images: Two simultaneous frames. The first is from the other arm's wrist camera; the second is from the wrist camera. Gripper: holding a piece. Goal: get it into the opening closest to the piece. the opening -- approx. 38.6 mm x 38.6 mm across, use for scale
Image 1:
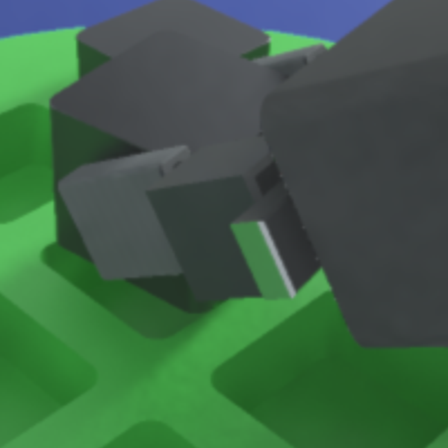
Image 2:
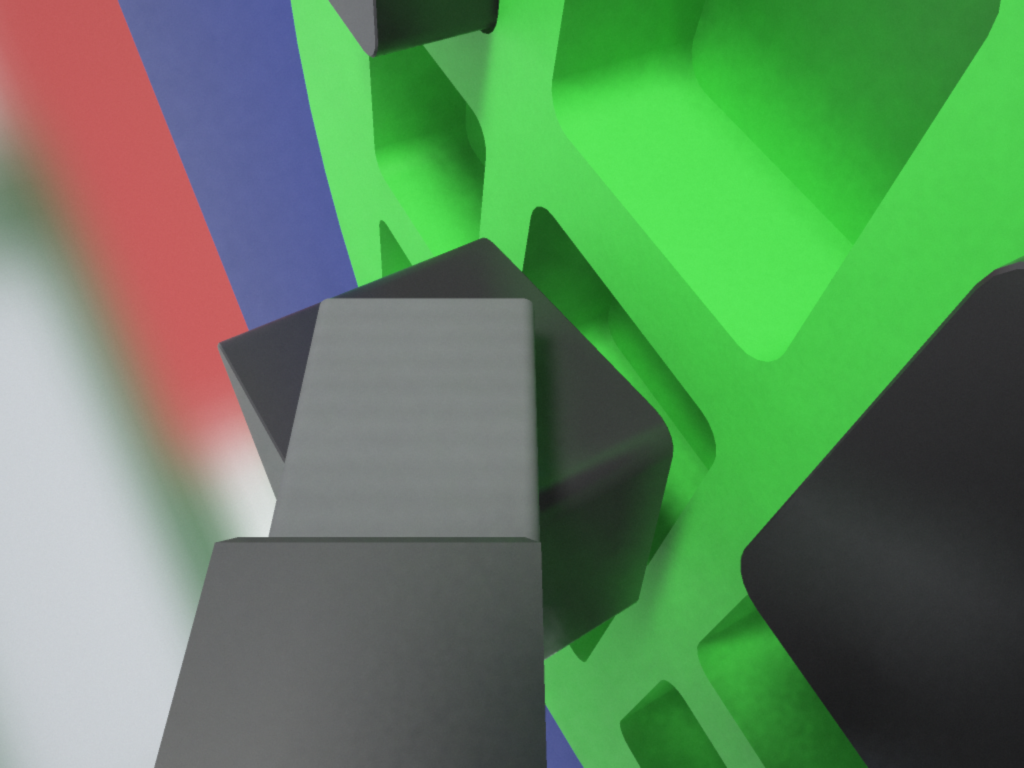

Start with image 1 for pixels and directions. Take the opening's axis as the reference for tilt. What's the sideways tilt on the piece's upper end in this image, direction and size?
Right, 1.8°

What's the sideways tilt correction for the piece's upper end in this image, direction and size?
Left, 1.8°

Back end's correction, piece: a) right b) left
b

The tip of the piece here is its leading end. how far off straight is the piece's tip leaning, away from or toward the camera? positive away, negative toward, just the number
+2.0°

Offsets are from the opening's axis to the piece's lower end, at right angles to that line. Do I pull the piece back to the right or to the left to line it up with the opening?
left

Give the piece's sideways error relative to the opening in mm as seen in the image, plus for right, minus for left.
+3 mm

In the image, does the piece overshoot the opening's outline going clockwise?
No.

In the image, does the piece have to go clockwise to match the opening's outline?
Yes.

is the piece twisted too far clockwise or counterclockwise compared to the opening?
counterclockwise
